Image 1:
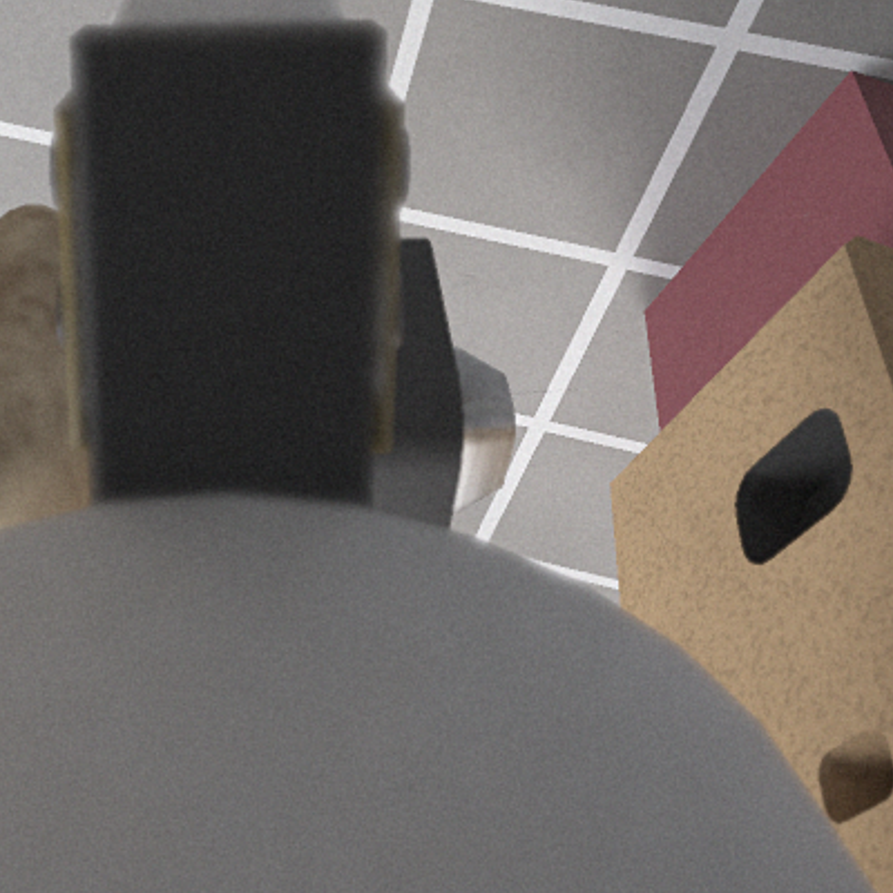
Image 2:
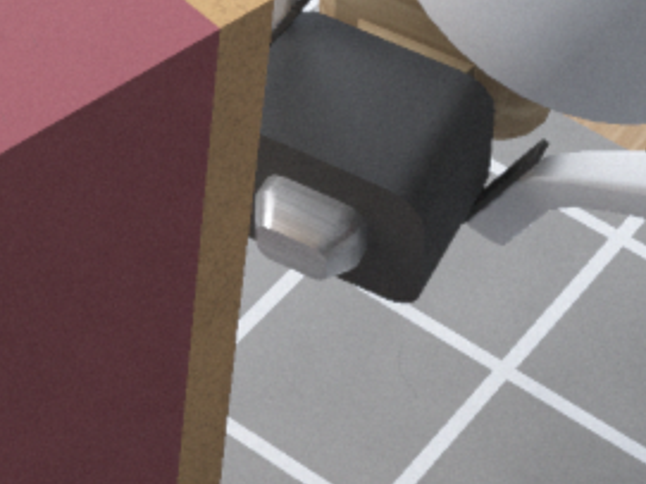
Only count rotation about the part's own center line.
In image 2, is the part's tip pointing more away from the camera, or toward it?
toward
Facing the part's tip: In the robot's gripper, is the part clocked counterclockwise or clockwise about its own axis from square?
counterclockwise
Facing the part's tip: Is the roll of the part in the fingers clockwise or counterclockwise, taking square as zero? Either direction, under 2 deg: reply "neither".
counterclockwise
